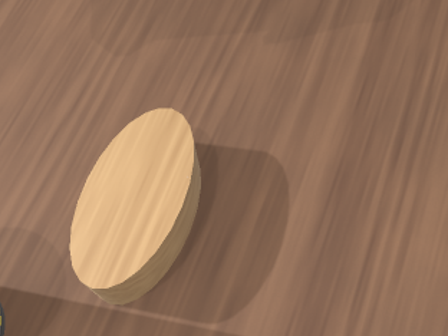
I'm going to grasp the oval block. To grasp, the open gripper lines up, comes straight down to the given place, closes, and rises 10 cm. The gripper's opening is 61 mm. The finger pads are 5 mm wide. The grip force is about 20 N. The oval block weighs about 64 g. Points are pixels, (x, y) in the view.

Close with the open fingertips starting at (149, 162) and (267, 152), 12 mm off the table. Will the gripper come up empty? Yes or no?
Yes
